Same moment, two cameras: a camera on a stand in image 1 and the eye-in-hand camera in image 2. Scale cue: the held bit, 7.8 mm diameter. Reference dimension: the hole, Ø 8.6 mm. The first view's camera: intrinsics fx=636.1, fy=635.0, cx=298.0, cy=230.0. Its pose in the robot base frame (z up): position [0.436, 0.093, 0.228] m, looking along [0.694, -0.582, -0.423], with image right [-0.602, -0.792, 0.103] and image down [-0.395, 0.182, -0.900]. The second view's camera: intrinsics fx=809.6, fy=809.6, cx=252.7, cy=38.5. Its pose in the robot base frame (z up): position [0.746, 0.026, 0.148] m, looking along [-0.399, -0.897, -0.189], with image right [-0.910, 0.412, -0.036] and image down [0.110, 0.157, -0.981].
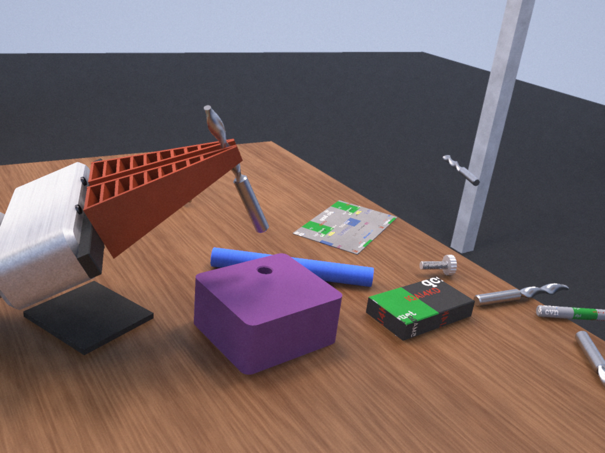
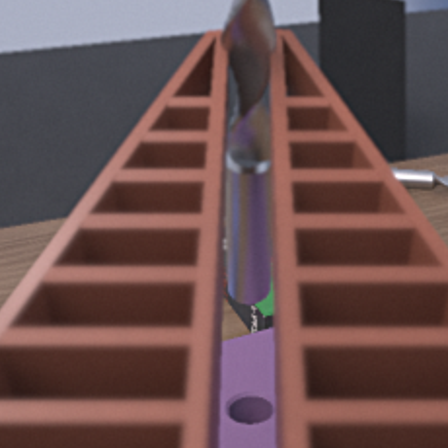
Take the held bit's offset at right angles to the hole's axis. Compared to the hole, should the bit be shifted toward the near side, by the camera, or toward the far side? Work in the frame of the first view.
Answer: Toward the far side, 1.4 mm.
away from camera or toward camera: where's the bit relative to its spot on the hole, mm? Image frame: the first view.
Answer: toward camera, 1.4 mm
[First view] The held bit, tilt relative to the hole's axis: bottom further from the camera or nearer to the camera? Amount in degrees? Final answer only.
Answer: further, 8°
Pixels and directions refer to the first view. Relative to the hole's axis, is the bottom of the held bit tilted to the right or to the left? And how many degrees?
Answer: right, 25°
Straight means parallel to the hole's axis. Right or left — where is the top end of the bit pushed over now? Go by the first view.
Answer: It is pushed over to the left.
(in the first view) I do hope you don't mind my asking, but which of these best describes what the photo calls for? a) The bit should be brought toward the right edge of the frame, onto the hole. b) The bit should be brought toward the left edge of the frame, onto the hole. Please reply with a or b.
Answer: a
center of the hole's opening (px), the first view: (265, 269)
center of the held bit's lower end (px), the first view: (262, 229)
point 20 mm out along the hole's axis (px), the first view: (267, 238)
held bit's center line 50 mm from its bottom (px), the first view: (228, 153)
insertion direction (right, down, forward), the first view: [-0.10, 0.90, 0.42]
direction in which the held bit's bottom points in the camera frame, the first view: [0.33, 0.79, 0.51]
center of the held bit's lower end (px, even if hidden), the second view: (249, 288)
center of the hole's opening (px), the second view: (250, 407)
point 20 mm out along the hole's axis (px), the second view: (246, 310)
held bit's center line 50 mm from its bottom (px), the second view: (248, 74)
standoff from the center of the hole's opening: 26.2 mm
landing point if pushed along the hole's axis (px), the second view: (254, 418)
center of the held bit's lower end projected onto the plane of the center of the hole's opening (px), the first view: (259, 270)
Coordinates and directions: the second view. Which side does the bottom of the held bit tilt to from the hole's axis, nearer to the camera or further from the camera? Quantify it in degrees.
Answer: further, 26°
